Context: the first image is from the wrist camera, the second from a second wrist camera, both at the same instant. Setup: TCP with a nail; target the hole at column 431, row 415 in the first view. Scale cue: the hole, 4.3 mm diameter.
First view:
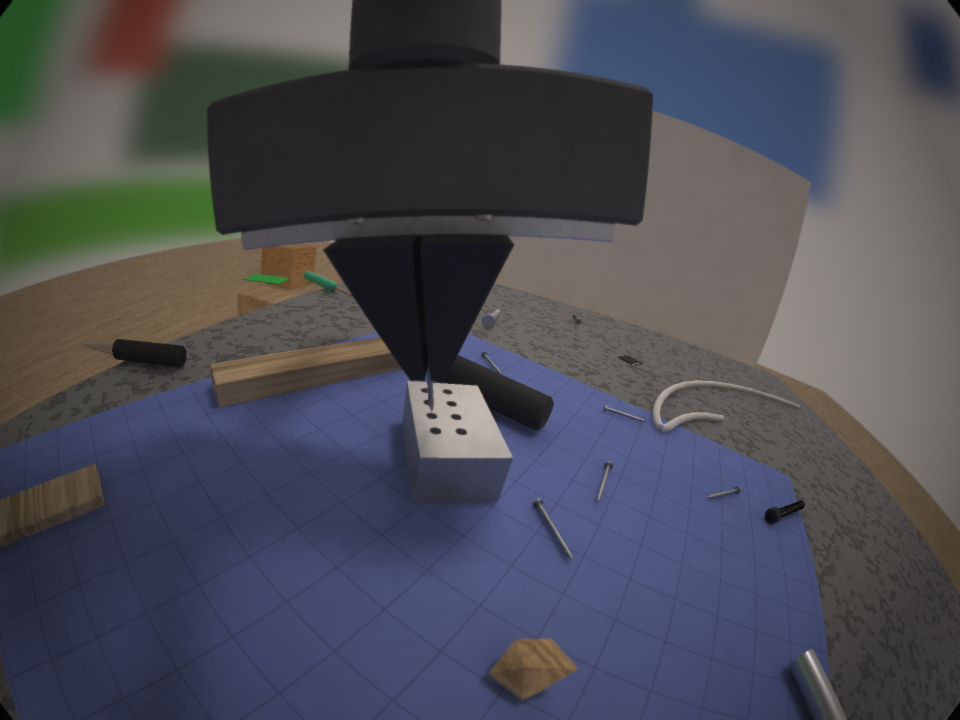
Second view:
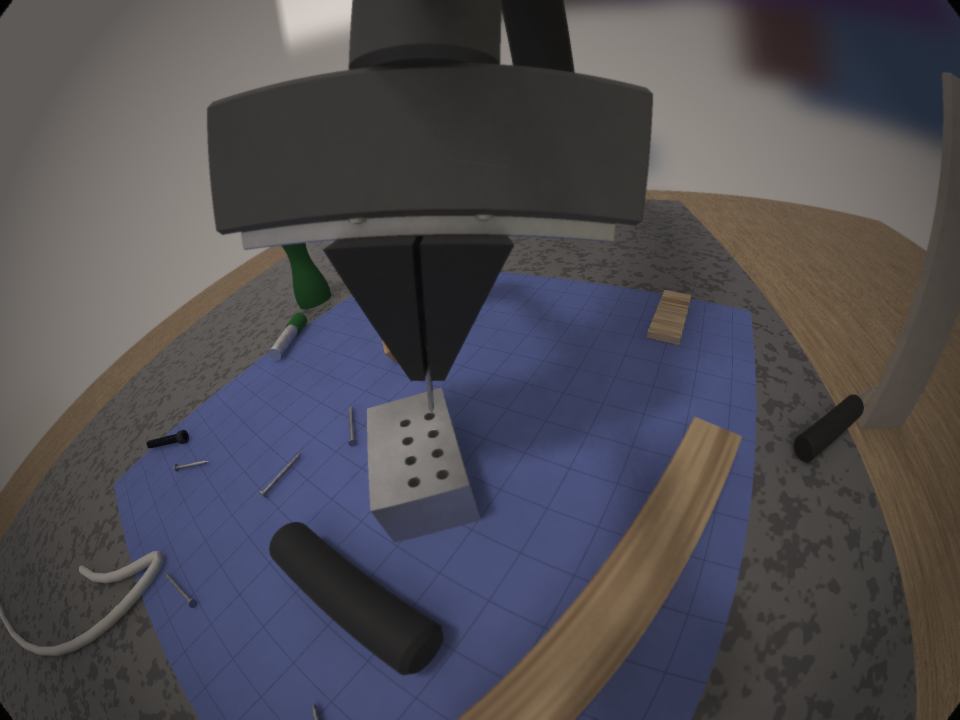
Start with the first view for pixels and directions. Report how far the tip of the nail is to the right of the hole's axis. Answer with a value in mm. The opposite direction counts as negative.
-0.3
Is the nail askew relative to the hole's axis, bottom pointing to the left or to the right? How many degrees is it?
11 degrees right
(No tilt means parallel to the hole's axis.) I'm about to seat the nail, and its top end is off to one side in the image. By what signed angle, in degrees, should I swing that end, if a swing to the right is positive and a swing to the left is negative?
11°
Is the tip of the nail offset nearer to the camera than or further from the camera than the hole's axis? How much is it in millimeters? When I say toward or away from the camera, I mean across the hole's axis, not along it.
5.2 mm nearer
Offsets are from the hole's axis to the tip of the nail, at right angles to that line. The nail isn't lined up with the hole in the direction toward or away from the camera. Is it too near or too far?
Too near
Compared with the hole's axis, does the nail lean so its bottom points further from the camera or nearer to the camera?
Further
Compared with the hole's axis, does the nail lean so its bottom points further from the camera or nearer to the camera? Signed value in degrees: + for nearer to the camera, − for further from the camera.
-6
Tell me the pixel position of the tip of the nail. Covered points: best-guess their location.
[431, 411]
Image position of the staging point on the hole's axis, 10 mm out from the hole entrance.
[435, 394]
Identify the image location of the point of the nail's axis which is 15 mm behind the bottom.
[429, 378]
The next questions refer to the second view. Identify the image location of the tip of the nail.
[431, 414]
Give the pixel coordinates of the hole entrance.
[433, 433]
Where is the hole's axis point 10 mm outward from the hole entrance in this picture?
[426, 414]
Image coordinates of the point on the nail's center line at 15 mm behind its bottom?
[429, 380]
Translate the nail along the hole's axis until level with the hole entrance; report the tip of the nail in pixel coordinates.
[434, 423]
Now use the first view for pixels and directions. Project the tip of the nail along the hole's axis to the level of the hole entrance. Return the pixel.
[429, 422]
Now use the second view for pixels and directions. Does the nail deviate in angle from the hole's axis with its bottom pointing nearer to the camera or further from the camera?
Nearer
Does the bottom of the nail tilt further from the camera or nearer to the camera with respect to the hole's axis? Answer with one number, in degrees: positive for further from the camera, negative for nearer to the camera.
-2
